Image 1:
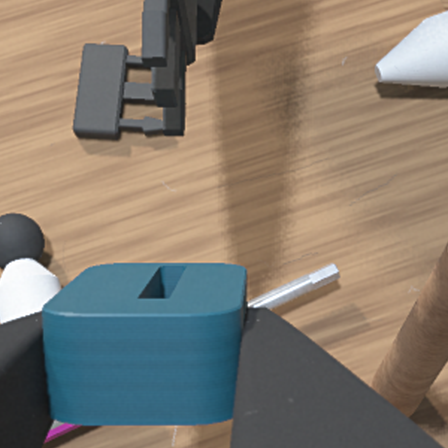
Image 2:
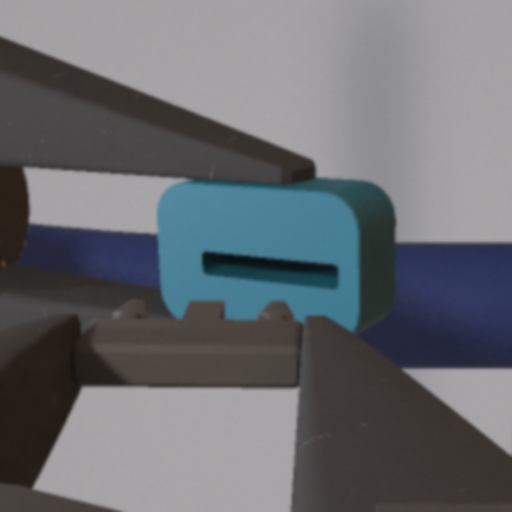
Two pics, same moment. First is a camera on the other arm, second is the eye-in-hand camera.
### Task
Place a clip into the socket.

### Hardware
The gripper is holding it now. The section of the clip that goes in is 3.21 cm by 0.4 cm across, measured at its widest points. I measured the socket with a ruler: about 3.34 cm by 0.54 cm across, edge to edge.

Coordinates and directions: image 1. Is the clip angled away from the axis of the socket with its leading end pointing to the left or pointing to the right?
left

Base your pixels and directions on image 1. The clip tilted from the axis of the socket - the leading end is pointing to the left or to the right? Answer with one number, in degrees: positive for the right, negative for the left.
-3.2

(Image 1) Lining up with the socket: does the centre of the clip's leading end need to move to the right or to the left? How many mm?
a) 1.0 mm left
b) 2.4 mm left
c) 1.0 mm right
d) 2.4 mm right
a

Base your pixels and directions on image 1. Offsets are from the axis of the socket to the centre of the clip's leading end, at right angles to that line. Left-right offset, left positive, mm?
-1.0 mm

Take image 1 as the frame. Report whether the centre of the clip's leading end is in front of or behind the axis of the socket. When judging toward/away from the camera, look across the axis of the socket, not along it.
behind

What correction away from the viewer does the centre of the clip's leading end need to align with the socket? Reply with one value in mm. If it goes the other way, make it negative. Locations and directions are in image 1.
-5.8

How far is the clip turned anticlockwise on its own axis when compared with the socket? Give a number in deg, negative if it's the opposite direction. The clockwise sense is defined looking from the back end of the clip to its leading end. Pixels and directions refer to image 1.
-1.4

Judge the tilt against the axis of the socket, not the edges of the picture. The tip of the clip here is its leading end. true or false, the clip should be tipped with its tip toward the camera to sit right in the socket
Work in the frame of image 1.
false
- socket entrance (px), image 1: (164, 280)
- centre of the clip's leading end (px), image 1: (164, 100)
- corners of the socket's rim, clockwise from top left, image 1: (159, 266), (186, 266), (169, 298), (136, 298)
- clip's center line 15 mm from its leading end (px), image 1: (167, 25)
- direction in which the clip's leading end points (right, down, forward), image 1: [0.00, 0.97, -0.24]
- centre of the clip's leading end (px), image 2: (207, 310)
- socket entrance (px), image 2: (268, 269)
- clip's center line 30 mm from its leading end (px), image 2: (188, 361)
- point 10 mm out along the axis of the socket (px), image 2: (243, 280)
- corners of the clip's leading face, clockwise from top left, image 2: (128, 299), (286, 300), (286, 321), (129, 320)
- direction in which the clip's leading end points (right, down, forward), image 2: [0.01, -0.30, 0.95]
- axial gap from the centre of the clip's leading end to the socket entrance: 31.8 mm
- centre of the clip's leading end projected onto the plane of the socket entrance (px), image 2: (292, 274)
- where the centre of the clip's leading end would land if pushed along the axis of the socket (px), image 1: (169, 275)

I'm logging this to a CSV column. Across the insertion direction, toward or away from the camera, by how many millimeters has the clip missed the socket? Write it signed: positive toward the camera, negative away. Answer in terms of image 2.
5.2

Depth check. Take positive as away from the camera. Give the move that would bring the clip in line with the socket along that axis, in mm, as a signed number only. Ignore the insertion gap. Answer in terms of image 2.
+5.2

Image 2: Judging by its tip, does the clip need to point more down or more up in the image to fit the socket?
down
